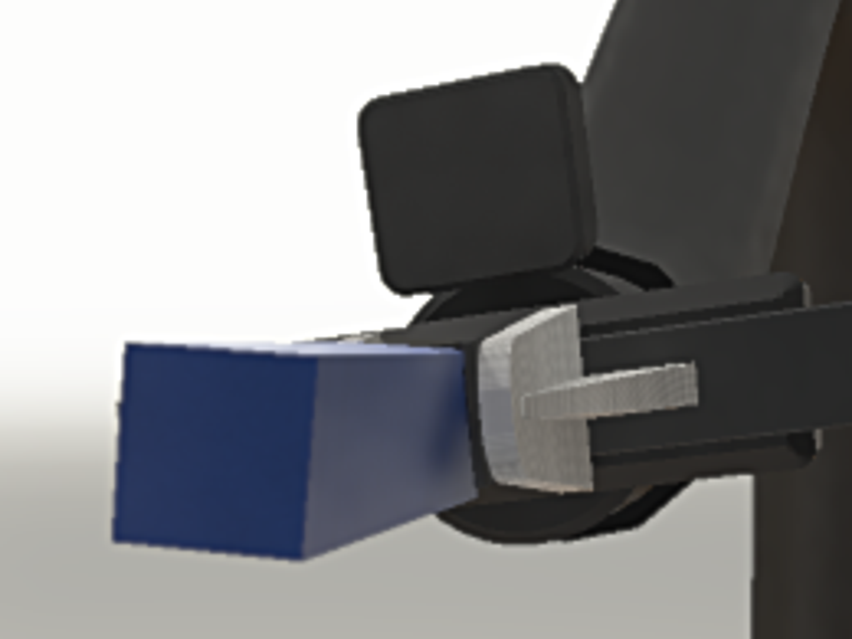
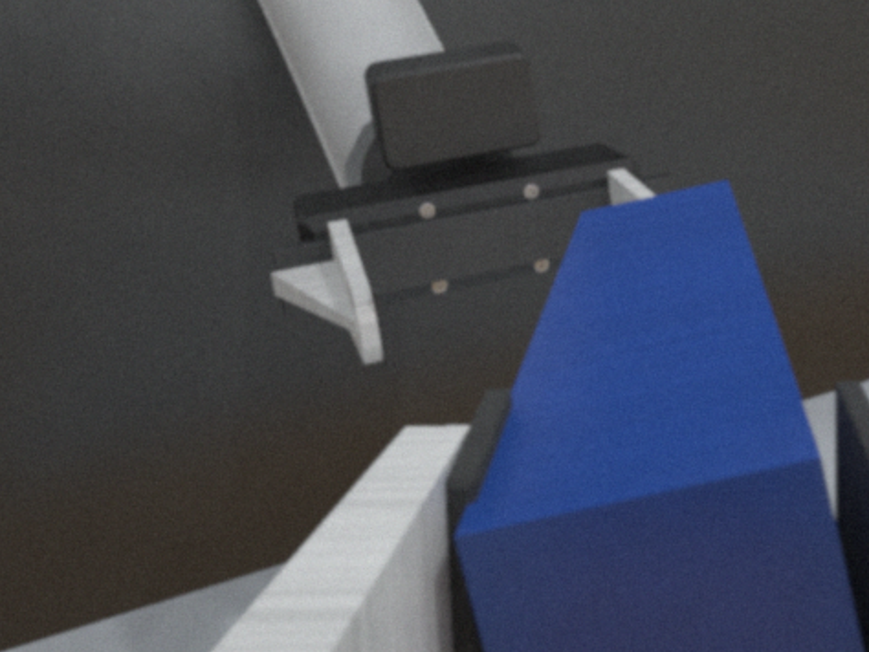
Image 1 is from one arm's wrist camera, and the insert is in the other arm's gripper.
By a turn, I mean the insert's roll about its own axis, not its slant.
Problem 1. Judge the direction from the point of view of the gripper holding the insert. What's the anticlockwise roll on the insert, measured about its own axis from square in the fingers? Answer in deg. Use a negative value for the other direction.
12
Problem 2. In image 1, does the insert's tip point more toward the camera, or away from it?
toward
